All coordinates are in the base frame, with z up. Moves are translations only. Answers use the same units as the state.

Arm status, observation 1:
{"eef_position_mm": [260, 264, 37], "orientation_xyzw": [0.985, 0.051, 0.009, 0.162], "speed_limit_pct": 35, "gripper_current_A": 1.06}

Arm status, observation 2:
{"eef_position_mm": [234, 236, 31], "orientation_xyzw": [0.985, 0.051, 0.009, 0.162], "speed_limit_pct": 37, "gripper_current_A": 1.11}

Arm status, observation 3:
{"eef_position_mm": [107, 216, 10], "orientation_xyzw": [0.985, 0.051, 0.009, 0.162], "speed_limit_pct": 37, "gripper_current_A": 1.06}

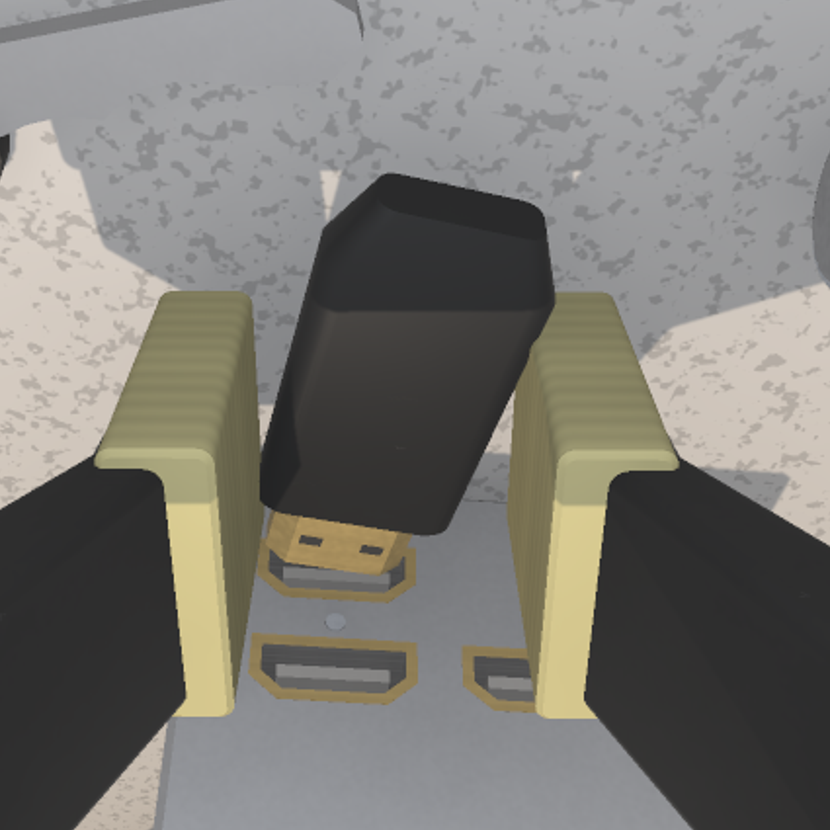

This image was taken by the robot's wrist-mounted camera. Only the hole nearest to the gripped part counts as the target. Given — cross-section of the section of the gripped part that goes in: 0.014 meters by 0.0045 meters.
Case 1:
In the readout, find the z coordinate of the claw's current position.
10
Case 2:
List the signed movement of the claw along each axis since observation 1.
[-153, -48, -27]
